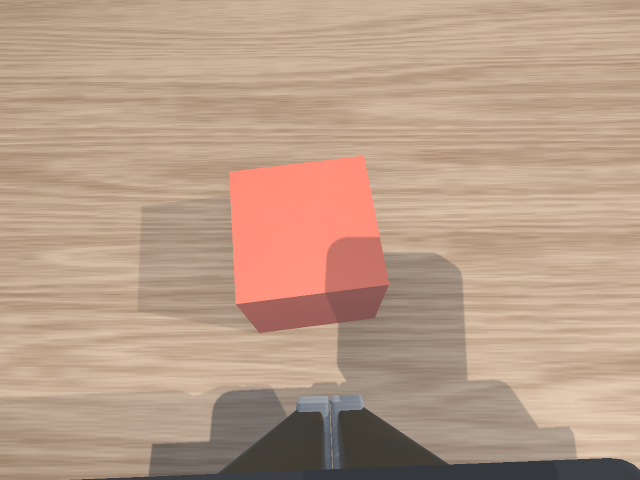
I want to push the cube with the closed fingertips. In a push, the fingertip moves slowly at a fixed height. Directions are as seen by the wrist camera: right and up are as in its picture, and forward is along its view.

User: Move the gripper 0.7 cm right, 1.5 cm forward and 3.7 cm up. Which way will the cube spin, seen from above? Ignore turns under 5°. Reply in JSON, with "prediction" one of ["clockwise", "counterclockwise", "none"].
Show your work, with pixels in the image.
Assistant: The push goes from [330, 417] to [351, 272].
In the image, it goes mostly up.
The center of mass is at [307, 250].
The push's line passes right of the center of mass.
Pushing up, right of the center of mass, turns it counterclockwise.
Answer: {"prediction": "counterclockwise"}

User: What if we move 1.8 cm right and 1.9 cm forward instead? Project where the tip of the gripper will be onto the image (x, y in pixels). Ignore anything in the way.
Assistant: [388, 392]

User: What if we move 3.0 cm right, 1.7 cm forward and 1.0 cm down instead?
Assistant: [430, 427]

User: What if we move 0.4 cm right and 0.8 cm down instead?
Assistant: [347, 449]

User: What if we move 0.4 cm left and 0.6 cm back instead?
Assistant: [315, 427]

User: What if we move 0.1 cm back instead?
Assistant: [330, 418]

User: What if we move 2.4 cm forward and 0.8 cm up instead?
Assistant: [328, 362]

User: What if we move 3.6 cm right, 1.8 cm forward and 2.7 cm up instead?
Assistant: [446, 305]
